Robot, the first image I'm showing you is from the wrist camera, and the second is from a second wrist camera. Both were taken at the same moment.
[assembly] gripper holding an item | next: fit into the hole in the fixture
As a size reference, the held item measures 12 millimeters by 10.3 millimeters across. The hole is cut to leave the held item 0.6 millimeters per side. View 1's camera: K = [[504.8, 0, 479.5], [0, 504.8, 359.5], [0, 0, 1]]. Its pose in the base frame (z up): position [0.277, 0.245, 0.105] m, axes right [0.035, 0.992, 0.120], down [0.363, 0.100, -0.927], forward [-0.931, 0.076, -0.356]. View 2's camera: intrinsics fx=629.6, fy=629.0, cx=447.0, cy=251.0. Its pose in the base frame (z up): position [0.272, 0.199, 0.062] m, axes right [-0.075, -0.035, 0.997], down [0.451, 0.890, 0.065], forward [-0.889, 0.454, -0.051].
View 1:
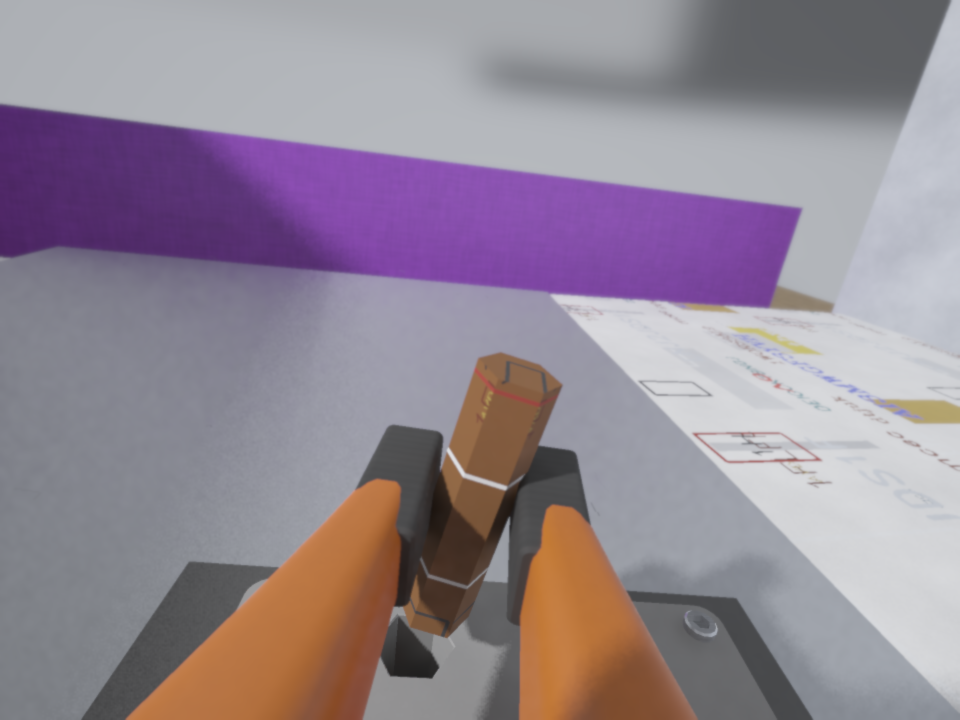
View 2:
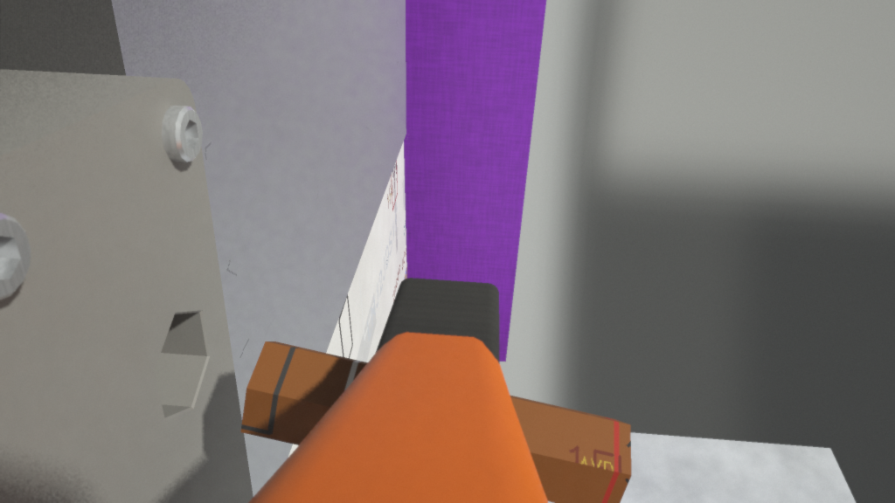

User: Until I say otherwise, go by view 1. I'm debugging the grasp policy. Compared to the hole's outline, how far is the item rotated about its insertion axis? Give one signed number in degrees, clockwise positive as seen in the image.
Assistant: 6.2°
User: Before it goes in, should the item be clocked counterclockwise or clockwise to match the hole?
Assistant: counterclockwise
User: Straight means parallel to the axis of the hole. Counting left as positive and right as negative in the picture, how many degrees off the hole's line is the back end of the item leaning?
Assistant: -10.5°
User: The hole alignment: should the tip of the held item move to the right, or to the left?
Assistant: Left
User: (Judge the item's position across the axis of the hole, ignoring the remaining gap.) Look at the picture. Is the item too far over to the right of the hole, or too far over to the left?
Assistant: right
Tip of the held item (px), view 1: (433, 606)
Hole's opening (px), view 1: (414, 644)
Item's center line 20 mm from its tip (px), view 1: (469, 509)
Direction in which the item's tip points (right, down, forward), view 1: [-0.30, 0.89, 0.34]
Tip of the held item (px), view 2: (259, 384)
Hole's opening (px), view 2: (184, 362)
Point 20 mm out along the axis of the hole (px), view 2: (354, 375)
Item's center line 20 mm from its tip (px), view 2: (424, 422)
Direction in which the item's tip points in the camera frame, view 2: [-0.97, -0.23, -0.03]
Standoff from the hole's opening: 8.5 mm
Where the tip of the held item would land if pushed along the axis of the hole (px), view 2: (188, 379)
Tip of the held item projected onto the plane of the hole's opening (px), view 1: (429, 644)
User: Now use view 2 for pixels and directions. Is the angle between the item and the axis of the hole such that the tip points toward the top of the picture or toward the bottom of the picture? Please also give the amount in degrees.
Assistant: 8.3° up
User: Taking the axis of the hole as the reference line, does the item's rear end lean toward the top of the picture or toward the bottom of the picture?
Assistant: Down
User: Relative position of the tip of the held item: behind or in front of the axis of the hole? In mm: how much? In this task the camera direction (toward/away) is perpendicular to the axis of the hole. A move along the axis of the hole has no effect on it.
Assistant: 1.7 mm behind
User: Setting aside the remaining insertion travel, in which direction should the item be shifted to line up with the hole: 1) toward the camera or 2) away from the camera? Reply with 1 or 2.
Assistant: 1
